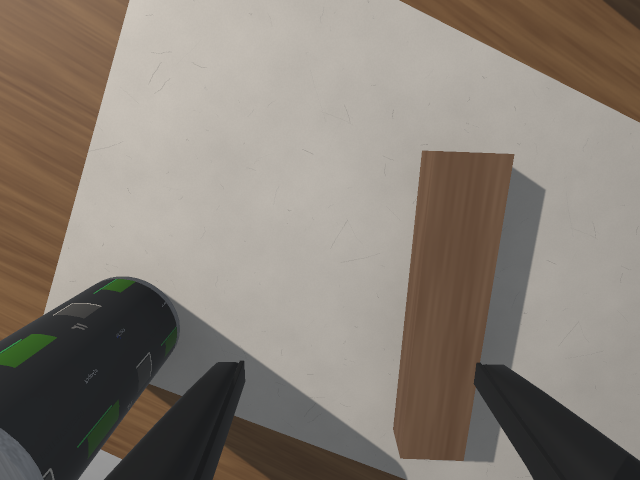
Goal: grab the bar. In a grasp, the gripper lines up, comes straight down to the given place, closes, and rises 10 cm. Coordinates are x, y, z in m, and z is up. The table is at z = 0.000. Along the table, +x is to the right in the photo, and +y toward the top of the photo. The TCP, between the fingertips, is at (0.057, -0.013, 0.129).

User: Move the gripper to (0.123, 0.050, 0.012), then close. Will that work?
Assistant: No
